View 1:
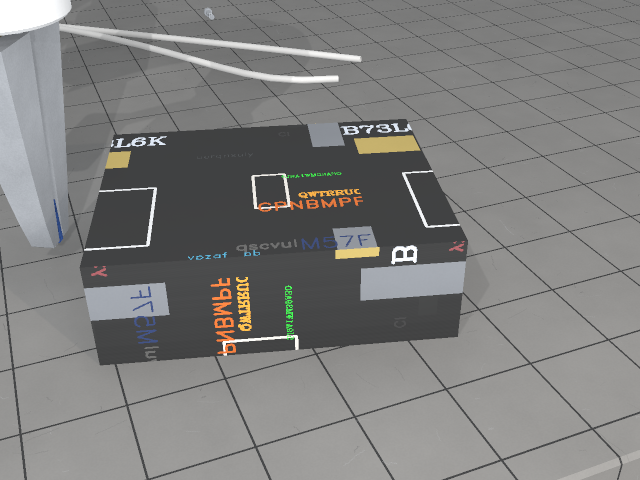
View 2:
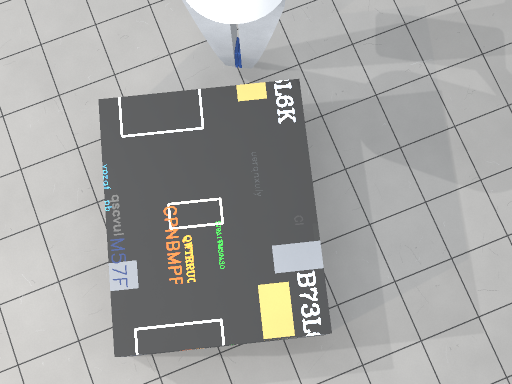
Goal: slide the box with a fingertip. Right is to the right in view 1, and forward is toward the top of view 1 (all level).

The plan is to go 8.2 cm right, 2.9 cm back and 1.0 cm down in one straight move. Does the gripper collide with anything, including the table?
Yes.
